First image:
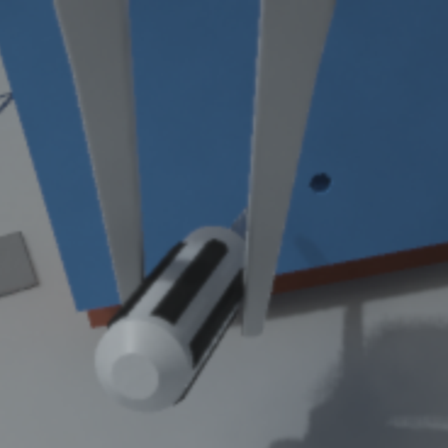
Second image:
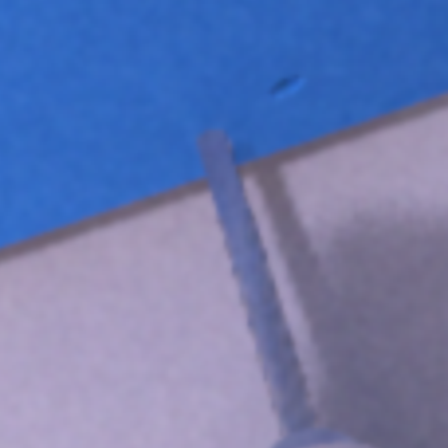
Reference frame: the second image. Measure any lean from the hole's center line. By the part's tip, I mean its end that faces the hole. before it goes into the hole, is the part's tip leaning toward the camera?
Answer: no
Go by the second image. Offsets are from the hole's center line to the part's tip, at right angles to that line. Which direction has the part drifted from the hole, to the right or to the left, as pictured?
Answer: It has drifted to the left.
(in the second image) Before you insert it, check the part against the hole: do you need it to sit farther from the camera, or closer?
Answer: Farther
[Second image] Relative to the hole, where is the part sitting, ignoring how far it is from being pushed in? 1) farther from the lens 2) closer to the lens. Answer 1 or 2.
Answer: 2
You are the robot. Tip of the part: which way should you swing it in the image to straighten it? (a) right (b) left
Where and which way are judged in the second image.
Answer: b
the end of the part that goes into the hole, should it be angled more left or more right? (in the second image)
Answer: left
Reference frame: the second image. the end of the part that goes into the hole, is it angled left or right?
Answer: right
